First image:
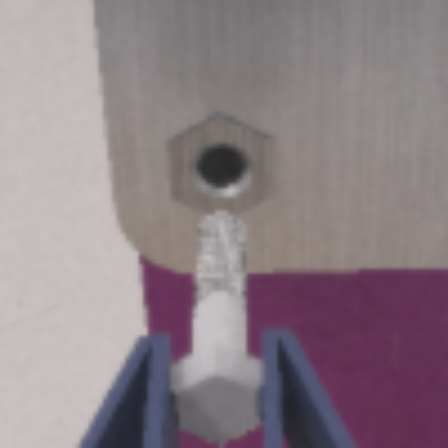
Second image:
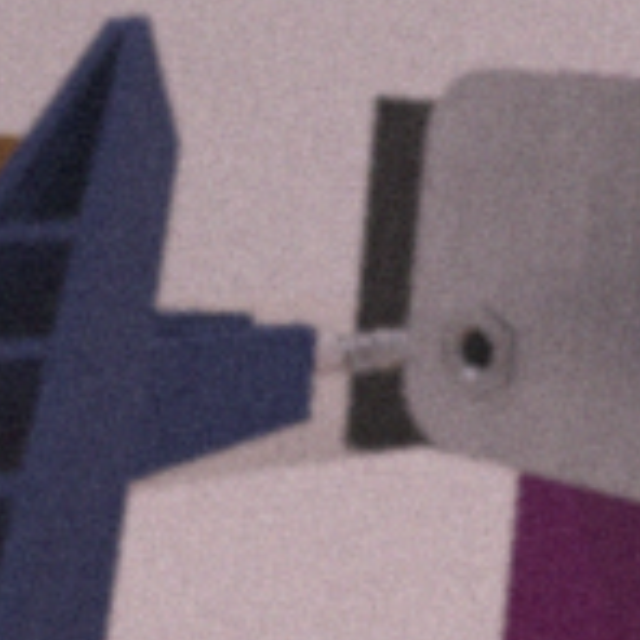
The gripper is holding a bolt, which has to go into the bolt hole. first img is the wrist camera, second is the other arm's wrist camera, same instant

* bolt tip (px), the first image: [222, 232]
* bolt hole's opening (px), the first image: [221, 170]
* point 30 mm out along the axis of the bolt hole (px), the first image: [218, 298]
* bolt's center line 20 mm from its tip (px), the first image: [219, 329]
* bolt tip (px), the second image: [404, 348]
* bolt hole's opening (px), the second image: [473, 351]
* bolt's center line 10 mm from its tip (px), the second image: [361, 352]
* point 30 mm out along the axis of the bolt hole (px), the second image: [350, 363]
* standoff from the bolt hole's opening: 18.2 mm
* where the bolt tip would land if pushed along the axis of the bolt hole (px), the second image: [476, 342]
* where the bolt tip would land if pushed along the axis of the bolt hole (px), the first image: [224, 160]

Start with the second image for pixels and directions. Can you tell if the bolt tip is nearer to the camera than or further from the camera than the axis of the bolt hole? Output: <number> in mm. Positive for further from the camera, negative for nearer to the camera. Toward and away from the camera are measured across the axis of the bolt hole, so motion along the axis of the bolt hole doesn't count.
-0.8

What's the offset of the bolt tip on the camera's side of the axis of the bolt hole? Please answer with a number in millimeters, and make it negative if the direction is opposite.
+0.8

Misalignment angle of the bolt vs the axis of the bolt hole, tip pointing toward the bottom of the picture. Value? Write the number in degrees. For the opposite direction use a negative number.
0
